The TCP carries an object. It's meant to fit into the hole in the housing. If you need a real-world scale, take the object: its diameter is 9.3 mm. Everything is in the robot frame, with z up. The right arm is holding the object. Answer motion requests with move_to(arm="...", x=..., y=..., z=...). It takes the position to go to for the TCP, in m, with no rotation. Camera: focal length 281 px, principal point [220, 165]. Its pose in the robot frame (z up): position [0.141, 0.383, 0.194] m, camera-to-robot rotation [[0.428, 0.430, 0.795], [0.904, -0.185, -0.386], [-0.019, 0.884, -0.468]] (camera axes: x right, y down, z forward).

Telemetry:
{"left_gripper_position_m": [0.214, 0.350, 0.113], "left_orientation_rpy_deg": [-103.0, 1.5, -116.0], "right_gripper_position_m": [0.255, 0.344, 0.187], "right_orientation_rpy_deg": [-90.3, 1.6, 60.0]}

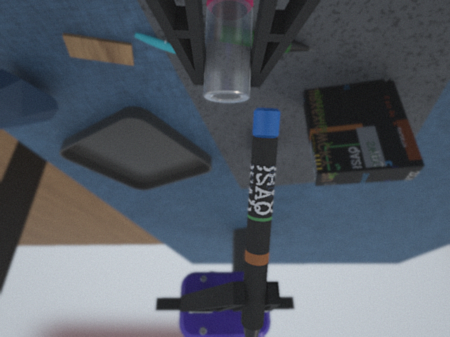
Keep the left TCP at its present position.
move_to(arm="left", x=0.214, y=0.350, z=0.113)
